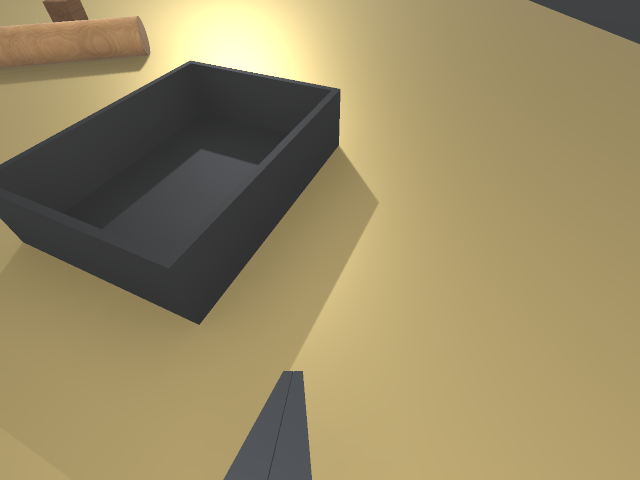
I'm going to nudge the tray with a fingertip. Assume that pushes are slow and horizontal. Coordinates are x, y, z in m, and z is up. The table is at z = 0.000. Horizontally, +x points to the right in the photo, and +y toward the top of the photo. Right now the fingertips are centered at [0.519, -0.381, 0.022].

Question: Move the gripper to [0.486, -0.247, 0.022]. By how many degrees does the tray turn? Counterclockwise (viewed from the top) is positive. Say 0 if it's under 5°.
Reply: 18

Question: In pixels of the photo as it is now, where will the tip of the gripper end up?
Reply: [247, 147]

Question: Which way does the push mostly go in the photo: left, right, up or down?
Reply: up

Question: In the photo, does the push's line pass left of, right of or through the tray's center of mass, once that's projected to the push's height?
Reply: Right of it
